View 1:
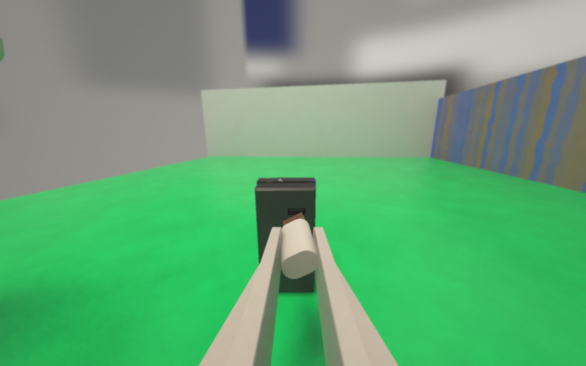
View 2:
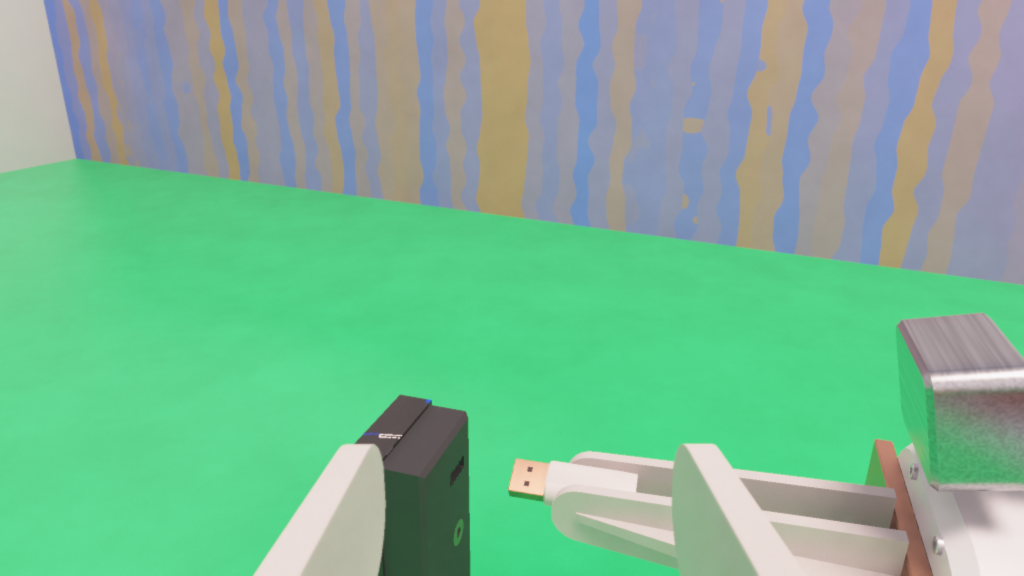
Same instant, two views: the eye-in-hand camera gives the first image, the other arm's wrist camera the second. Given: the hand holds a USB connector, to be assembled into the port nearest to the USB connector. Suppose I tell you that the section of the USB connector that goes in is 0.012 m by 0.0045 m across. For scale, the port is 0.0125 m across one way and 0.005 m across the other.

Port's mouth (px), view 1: (296, 211)
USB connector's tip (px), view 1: (293, 220)
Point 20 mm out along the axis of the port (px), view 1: (296, 224)
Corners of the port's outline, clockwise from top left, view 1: (287, 208), (305, 208), (305, 215), (287, 215)
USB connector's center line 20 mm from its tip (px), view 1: (296, 237)
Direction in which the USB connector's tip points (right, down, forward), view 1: [-0.06, -0.24, 0.97]
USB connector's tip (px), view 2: (512, 477)
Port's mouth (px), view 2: (457, 470)
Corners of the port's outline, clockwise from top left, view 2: (463, 454), (463, 466), (450, 487), (450, 474)
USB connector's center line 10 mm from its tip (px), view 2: (541, 481)
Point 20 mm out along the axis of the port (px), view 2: (512, 481)
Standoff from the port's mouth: 20 mm
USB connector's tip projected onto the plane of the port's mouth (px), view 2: (455, 465)
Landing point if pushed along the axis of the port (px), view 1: (294, 207)
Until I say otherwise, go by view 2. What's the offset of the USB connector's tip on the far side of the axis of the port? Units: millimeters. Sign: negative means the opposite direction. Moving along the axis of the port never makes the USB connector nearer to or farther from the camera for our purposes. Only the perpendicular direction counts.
-3
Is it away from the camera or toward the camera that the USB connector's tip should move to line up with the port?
Away
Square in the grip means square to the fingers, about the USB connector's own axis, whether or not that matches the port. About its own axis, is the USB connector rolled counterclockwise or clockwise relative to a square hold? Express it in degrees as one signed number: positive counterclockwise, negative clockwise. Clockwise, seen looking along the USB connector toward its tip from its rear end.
25.8
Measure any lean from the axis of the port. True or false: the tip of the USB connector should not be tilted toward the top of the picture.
False
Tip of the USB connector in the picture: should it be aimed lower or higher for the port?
higher
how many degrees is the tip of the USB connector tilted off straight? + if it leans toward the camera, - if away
+3.6°
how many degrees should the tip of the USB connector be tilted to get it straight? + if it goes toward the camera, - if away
-3.6°
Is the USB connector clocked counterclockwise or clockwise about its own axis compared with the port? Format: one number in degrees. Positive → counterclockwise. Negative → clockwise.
25.9
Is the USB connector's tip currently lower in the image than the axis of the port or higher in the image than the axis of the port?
Higher
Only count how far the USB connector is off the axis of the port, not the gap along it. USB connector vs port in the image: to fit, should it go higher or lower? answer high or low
low
